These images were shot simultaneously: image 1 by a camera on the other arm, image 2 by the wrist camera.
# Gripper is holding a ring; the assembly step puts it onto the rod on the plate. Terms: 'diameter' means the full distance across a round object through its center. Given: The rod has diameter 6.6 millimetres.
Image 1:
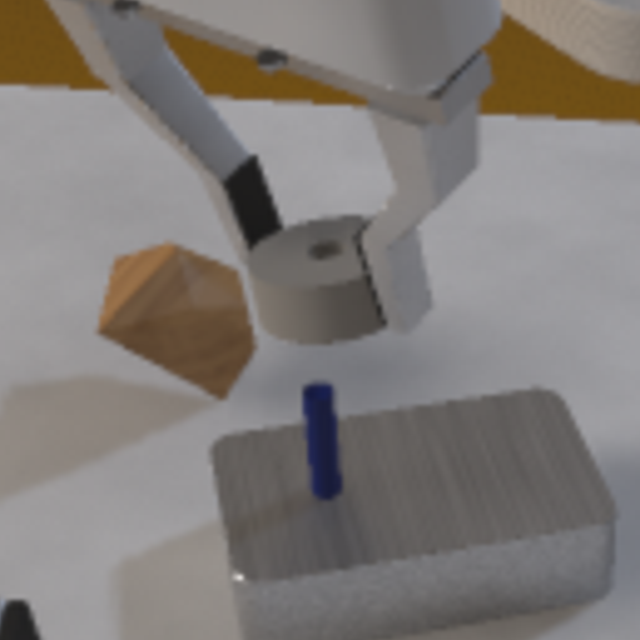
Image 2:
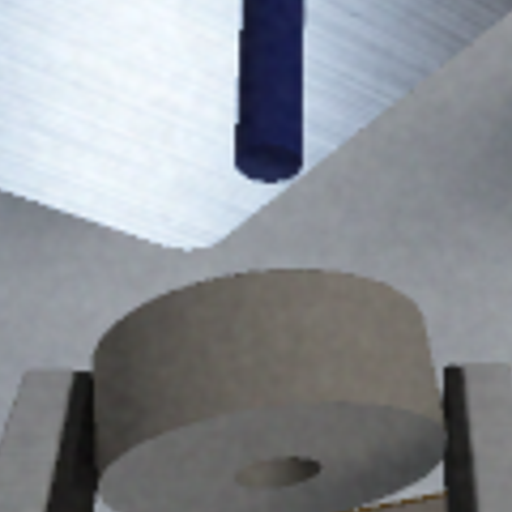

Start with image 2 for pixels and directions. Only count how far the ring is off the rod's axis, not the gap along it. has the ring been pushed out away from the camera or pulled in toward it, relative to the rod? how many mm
pushed out away from the camera, 6.9 mm
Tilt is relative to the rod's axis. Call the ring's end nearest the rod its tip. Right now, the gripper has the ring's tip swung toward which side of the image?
Left
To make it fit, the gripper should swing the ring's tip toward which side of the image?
Right
